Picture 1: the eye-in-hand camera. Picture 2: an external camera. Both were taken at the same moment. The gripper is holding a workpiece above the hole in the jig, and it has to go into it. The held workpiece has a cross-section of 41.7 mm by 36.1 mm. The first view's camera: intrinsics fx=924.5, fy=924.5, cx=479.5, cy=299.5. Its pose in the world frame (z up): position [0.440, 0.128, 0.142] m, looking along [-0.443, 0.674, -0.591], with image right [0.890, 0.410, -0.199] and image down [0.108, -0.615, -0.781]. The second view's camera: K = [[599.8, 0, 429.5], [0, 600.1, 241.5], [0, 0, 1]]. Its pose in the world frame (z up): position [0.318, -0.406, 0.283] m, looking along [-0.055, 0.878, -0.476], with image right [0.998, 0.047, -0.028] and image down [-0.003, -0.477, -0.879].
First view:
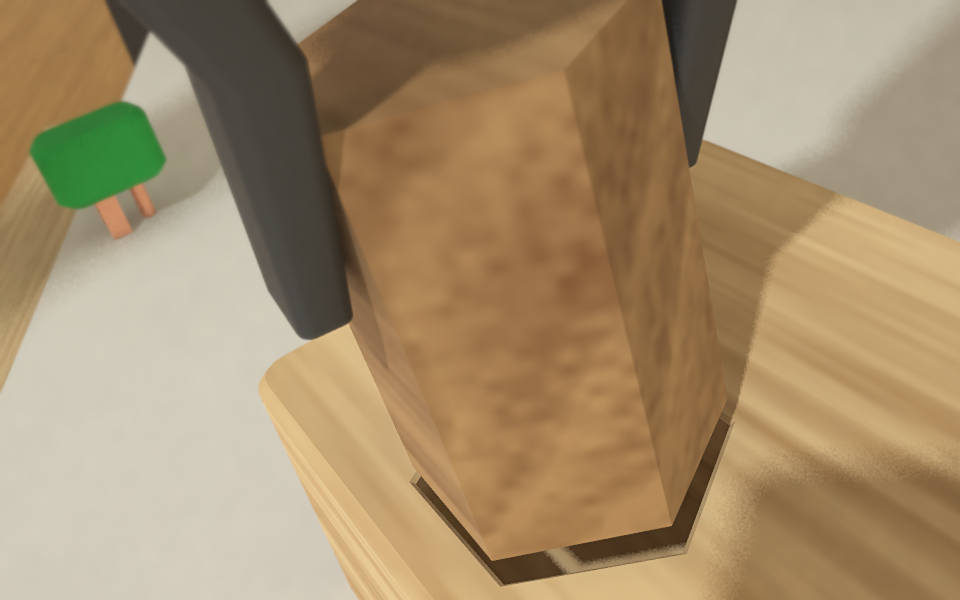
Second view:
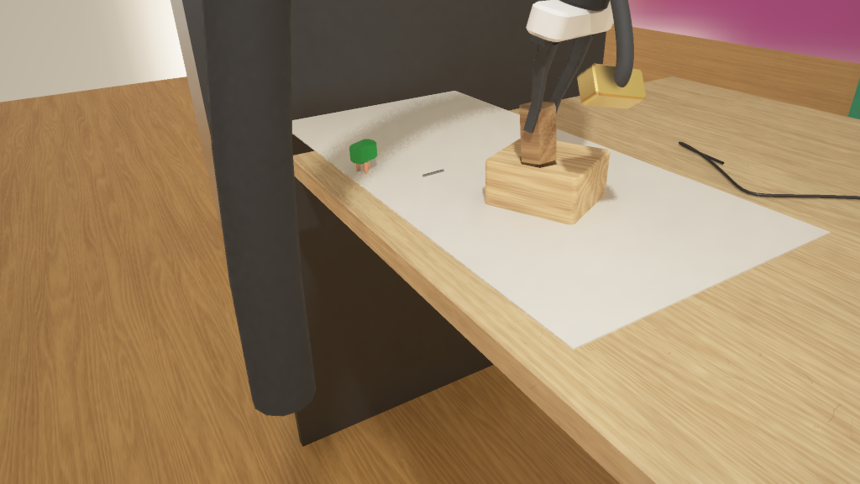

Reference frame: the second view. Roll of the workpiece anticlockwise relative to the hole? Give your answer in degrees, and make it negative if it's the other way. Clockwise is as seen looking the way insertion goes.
-2
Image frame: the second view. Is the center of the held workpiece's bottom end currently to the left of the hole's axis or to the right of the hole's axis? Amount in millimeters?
left, 0.1 mm
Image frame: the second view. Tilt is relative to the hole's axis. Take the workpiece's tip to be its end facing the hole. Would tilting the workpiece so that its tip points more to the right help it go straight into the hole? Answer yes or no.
no
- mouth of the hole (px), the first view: (570, 451)
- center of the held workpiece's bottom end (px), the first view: (566, 433)
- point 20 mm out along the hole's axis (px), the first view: (546, 336)
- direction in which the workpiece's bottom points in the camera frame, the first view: [0.27, 0.79, 0.56]
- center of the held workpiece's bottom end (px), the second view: (538, 157)
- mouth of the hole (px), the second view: (538, 160)
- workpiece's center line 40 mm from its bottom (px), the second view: (537, 120)
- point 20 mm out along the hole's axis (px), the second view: (539, 142)
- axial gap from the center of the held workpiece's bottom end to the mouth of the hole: 3.4 mm
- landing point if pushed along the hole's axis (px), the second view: (538, 160)
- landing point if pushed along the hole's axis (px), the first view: (569, 451)
